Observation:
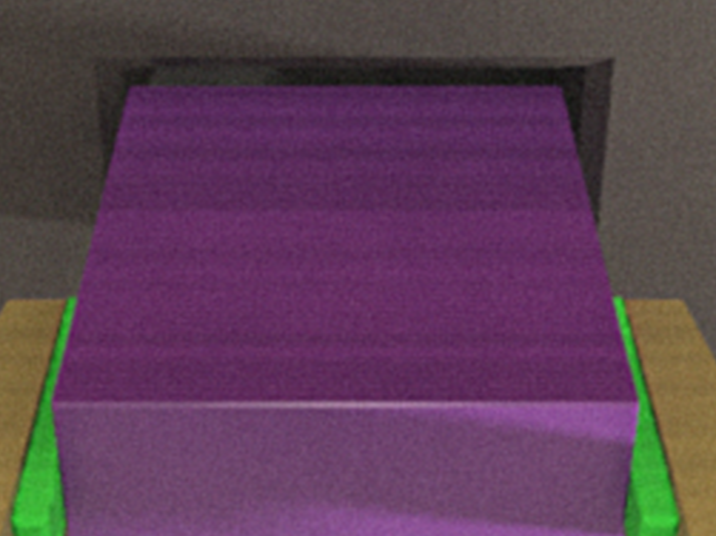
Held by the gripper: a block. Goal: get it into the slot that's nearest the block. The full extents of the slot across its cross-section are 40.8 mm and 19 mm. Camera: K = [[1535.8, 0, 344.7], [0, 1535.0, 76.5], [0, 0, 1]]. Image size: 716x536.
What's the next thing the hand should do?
It's lined up and straight, so push it straight in.
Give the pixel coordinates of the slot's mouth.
(353, 169)
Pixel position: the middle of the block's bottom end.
(345, 161)
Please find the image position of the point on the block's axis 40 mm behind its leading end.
(345, 480)
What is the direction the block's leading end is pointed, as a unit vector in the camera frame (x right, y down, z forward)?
[0.00, -0.48, 0.88]
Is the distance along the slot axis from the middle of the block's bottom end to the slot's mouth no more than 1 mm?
Yes
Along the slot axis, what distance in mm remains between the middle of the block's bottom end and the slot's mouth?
0.3 mm
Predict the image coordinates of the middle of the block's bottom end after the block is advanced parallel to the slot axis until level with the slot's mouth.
(345, 159)
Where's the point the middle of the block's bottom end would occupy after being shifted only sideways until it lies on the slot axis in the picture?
(353, 171)
